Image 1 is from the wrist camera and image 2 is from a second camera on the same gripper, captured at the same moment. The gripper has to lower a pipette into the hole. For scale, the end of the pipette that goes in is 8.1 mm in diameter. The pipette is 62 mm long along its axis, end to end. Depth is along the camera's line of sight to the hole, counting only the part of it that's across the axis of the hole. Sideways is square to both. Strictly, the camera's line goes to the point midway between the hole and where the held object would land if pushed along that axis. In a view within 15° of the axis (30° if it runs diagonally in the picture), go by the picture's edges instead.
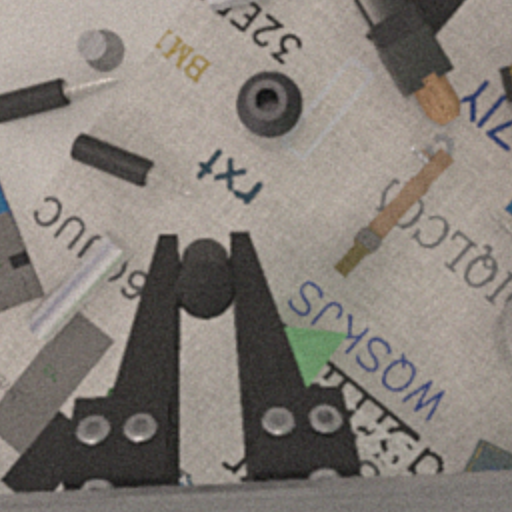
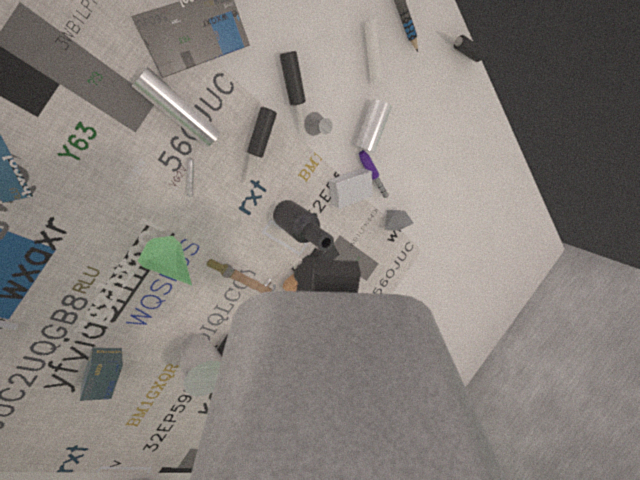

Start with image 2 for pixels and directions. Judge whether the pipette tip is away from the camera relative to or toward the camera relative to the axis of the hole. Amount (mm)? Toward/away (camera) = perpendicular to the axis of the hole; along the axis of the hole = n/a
46.9 mm toward
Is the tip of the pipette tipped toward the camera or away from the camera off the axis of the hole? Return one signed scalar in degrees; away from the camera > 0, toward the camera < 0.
-5
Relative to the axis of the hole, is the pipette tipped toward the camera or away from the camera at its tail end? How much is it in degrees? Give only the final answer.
5° away
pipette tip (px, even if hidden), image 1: (205, 247)
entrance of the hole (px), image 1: (266, 99)
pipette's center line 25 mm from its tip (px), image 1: (205, 261)
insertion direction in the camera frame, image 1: [0.11, -0.07, 0.99]
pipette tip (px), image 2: (284, 247)
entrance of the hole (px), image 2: (326, 242)
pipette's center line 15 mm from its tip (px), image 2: (295, 260)
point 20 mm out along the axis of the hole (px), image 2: (340, 253)
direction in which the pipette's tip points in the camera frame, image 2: [-0.50, -0.48, 0.72]
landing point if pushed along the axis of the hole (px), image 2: (266, 230)
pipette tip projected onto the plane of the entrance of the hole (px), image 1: (215, 233)
